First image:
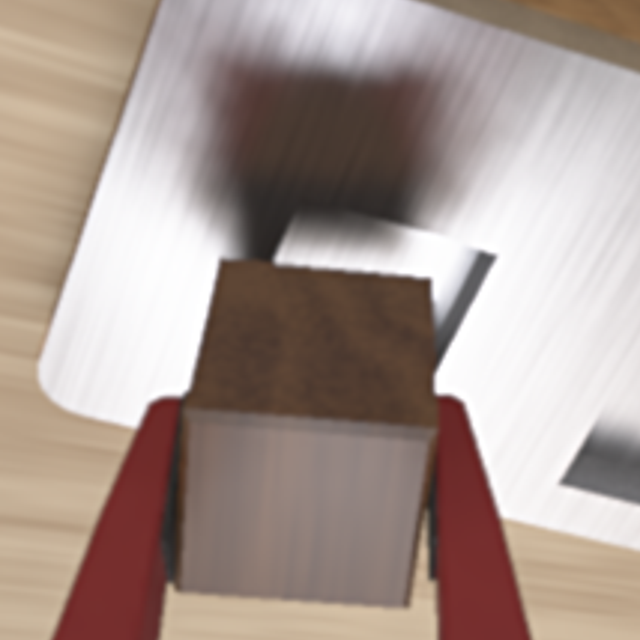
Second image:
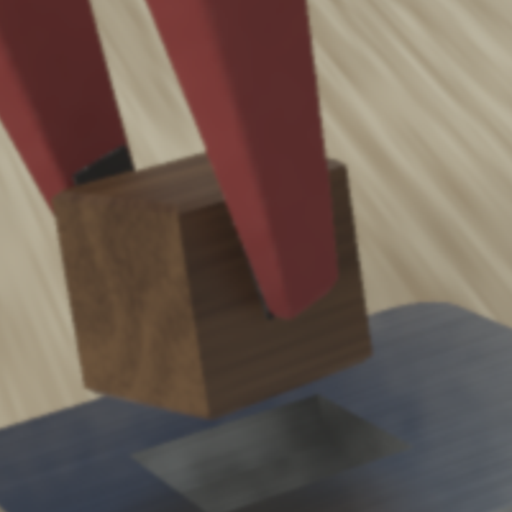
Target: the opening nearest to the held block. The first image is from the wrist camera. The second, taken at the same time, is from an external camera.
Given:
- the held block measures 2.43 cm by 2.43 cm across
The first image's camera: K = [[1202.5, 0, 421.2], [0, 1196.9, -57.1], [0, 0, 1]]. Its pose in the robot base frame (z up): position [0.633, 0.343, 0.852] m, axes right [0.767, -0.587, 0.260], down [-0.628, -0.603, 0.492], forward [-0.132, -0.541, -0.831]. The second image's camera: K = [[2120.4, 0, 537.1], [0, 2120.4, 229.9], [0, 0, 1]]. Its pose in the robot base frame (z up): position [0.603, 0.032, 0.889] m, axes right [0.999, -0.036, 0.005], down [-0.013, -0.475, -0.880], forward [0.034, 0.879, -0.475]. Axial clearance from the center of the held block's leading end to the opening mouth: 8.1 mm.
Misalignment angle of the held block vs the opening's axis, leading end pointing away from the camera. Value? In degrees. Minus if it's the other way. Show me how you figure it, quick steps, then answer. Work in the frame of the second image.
Leading end at (229, 378)
20 mm back along its center line: (203, 214)
If it were straight, that would be at (200, 216)
The difference has a component of 2.4 px further from the camera
At about 2.18 px/mm, that's 2.4 / 2.18 = 1.1 mm
Its rear end leans asin(1.1 / 20) = 3° that way, so its leading end points nearer to the camera
So: -3
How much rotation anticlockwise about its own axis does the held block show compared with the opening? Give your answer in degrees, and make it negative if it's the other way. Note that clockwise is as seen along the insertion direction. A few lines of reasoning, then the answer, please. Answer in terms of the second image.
Across its leading end, its midline runs from (151, 406) to (302, 351)
Matched to the opening, that would run from (139, 402) to (315, 354)
So it's rolled about 15° anticlockwise
So: 15
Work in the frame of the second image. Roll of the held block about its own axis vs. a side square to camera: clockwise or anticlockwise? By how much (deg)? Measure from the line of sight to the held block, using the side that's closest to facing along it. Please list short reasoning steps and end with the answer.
Across its leading end, its midline runs from (151, 406) to (302, 351)
Square to the camera, that would run from (133, 393) to (324, 362)
So it's rolled about 36° anticlockwise
So: Anticlockwise, 36 deg
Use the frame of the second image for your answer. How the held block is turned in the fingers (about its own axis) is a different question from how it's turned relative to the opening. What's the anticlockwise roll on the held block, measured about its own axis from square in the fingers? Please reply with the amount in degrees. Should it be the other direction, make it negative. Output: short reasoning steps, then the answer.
Across its leading end, its midline runs from (151, 406) to (302, 351)
Square in the fingers, that would run from (157, 407) to (297, 350)
So it's rolled about 5° clockwise
So: -5
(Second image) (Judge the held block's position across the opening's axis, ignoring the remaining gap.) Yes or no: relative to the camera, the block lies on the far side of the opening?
Yes
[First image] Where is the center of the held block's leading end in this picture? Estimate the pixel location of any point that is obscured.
(318, 346)
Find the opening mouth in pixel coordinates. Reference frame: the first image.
(366, 303)
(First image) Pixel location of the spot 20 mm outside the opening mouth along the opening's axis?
(365, 431)
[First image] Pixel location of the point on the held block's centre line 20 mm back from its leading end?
(304, 482)
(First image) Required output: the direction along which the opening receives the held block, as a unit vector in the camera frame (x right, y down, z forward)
[-0.04, -0.43, 0.90]
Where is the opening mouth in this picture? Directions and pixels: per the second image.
(268, 451)
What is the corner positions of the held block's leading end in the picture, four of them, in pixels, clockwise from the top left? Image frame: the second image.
(94, 393), (245, 340), (364, 362), (211, 420)
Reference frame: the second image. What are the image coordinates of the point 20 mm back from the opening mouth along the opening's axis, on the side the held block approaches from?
(240, 290)
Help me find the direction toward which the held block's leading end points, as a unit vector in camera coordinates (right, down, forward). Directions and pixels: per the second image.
[0.11, 0.97, 0.23]
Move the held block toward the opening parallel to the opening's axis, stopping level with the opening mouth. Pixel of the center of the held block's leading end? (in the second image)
(240, 441)
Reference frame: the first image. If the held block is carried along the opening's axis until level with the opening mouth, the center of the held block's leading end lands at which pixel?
(321, 298)
